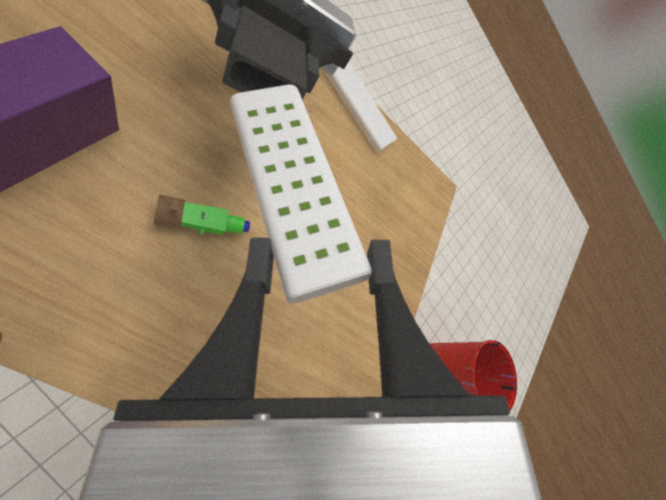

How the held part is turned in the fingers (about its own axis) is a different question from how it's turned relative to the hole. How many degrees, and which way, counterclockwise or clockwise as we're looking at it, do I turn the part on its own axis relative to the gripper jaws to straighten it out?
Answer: 2 degrees counterclockwise
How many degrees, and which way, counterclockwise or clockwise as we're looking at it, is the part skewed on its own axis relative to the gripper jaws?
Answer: 2 degrees clockwise
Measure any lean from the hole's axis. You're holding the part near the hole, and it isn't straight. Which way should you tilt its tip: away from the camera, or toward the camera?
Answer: away
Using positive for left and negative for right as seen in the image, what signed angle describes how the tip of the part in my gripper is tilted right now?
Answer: 17°
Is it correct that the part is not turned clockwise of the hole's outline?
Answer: Yes
